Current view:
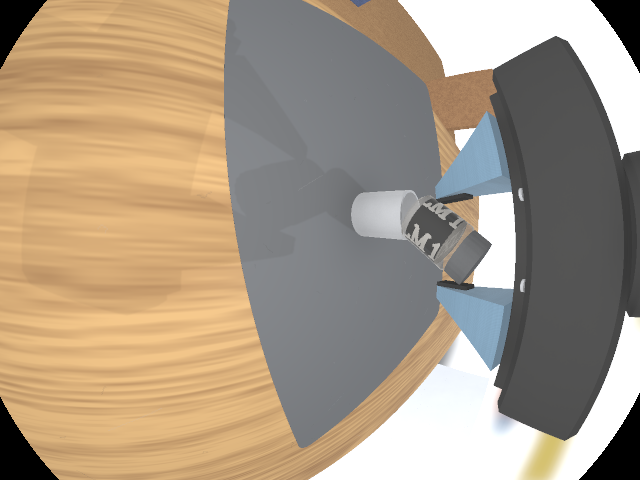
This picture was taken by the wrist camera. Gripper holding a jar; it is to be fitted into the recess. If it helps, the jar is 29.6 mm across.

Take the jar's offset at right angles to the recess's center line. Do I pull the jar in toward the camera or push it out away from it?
Push it out away from the camera, 12.9 mm.

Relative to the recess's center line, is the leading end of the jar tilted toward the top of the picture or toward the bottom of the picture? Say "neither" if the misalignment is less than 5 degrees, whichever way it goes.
up

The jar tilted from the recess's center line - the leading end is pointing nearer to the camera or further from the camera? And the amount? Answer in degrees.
5.1 degrees further

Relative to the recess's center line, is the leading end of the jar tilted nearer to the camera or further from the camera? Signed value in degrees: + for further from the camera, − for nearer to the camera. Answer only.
5.1

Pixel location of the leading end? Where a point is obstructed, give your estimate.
(416,214)

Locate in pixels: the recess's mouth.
(411,215)

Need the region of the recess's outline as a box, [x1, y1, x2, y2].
[401, 192, 419, 238]

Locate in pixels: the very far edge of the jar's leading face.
(424,215)

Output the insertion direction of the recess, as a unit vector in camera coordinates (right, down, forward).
[-0.67, -0.06, 0.74]

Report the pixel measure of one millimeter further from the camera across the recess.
0.6

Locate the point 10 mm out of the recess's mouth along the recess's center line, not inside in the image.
(424,215)

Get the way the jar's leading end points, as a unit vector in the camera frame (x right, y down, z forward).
[-0.51, -0.59, 0.63]

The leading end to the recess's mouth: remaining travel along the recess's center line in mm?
9.1 mm

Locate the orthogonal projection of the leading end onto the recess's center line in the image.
(423,215)

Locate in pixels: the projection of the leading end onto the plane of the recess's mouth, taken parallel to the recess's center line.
(402,214)

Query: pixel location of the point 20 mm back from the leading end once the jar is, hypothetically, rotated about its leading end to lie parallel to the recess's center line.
(447,215)
